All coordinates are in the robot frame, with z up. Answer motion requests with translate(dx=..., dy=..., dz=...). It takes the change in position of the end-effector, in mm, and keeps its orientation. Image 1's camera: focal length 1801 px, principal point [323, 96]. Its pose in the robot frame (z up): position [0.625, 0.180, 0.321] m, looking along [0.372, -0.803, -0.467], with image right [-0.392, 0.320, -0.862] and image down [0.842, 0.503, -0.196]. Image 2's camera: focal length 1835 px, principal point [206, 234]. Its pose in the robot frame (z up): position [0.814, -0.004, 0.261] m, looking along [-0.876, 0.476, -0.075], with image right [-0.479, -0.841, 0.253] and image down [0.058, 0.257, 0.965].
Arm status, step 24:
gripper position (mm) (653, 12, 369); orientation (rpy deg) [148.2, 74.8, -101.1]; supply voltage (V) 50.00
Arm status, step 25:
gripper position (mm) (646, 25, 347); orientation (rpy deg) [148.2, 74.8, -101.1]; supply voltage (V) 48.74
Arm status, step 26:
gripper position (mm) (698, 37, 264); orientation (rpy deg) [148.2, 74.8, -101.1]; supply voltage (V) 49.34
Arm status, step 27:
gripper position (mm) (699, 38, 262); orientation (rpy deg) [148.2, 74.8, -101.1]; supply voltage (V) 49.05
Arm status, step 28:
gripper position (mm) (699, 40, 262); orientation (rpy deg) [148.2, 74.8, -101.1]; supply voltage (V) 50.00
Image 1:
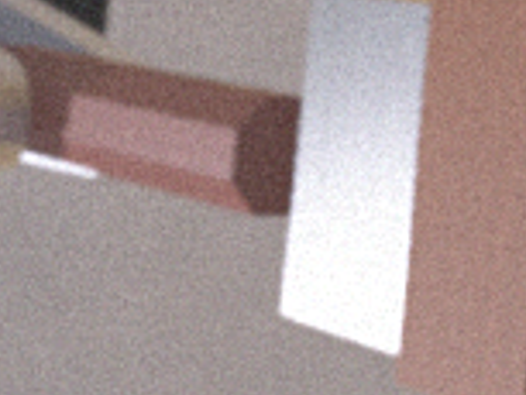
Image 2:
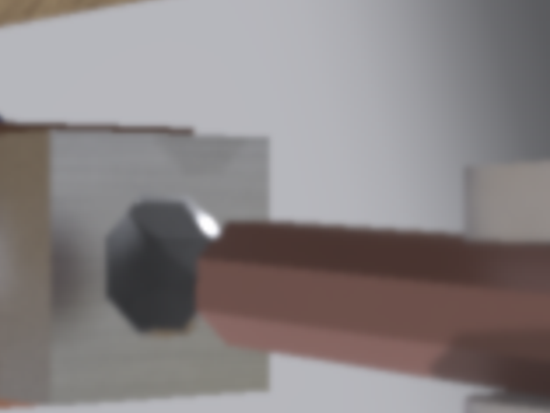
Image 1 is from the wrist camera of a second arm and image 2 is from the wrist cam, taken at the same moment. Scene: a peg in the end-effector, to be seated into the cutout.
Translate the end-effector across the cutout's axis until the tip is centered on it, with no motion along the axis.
translate(dx=-2, dy=-1, dz=-1)

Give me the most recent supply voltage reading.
50.00 V

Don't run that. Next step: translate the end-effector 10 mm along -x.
translate(dx=-10, dy=0, dz=0)

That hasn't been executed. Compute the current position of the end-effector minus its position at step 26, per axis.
(1, 3, -2)
